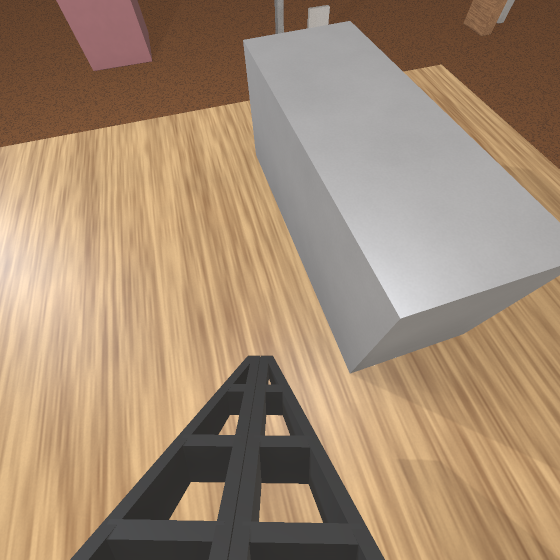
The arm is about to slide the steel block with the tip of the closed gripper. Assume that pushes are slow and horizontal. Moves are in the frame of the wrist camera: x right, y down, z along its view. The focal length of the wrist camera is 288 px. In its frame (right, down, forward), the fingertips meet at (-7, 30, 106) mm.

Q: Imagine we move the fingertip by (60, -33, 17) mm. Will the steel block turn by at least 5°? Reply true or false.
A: true

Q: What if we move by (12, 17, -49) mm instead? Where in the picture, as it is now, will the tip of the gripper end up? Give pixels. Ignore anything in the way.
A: (305, 521)

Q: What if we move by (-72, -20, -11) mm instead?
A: (40, 310)

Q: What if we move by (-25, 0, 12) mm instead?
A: (201, 353)

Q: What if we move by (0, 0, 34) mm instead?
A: (265, 342)

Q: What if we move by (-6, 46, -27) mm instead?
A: (231, 557)

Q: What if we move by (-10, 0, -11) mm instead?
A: (229, 370)

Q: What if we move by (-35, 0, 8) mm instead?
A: (173, 356)
